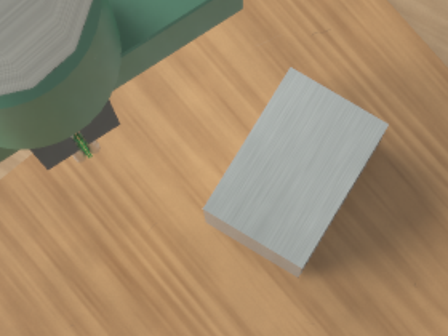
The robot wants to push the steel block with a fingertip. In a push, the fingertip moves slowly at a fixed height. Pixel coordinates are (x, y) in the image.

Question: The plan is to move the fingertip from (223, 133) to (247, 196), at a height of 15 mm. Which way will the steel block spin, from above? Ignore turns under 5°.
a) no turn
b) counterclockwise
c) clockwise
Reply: b
